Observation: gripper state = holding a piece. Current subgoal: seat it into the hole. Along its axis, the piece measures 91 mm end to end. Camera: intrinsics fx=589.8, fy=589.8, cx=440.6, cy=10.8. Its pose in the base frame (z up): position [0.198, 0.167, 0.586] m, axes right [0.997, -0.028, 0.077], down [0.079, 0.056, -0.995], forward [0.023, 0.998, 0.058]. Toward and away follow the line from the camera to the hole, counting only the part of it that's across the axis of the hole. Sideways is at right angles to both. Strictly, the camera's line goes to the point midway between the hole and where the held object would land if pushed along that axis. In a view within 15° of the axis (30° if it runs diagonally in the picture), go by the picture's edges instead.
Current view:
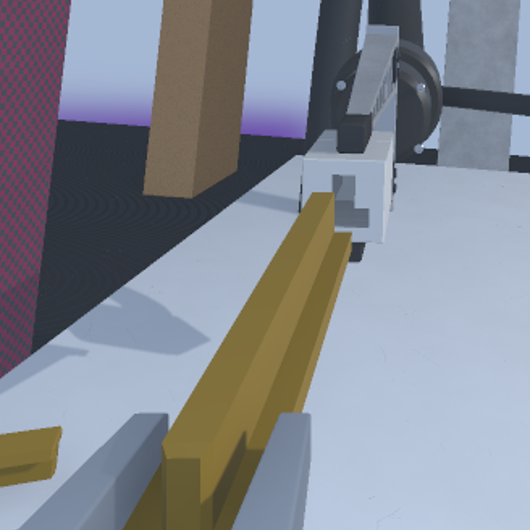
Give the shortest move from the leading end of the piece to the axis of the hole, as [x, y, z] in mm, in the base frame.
[1.1, 0.5, -6.1]
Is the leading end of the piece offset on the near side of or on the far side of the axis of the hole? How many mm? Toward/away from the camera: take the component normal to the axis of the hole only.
5 mm to the near side
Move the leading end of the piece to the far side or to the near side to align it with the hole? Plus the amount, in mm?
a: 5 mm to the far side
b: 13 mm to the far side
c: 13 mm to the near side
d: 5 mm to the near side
a
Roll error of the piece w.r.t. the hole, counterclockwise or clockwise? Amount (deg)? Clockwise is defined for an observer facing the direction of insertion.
1° counterclockwise
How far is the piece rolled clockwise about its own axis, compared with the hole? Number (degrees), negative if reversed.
-1
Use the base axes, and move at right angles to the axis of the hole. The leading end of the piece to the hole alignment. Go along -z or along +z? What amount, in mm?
6 mm -z
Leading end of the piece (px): (323, 219)
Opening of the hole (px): (343, 201)
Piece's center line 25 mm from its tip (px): (304, 260)
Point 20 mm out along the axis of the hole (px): (333, 224)
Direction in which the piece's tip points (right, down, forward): [-0.02, -0.02, 1.00]
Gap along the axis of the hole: 32 mm
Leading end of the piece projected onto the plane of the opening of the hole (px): (341, 182)
